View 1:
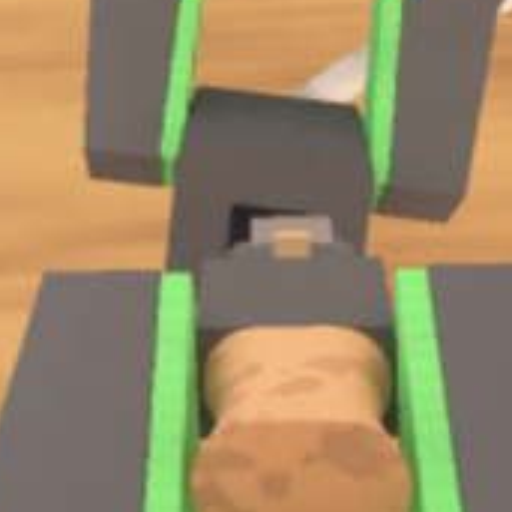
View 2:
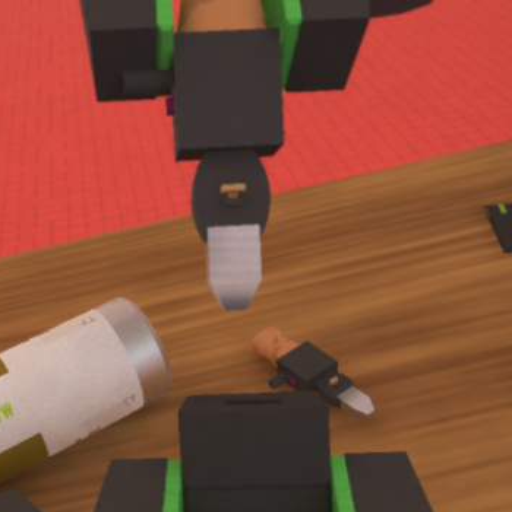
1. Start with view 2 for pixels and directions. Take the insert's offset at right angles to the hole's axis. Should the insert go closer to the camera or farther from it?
Farther

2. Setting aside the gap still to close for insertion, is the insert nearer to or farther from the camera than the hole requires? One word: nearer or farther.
nearer

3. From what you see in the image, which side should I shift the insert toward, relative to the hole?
The right
